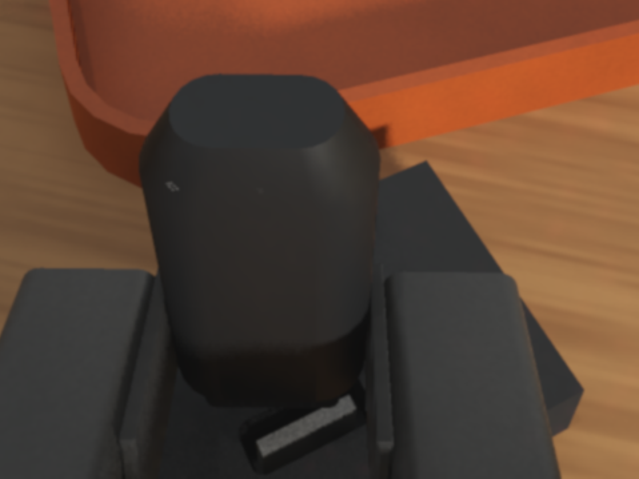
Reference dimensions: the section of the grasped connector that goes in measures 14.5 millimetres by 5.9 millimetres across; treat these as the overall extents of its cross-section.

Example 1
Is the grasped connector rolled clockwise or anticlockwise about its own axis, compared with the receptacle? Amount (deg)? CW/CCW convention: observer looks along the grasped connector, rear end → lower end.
Clockwise, 27 degrees
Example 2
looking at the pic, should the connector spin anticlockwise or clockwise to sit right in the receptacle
anticlockwise
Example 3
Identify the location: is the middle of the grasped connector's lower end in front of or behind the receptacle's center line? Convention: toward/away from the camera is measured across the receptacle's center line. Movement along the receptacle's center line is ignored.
Behind
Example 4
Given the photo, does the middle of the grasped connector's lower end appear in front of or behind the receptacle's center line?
Behind
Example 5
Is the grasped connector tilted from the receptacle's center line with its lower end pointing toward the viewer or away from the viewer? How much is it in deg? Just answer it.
0 degrees
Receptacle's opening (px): (306, 421)
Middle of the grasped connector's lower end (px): (273, 381)
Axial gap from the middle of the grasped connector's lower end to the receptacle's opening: 7 mm
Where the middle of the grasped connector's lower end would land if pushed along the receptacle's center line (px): (275, 407)
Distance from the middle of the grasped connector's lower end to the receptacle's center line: 4 mm
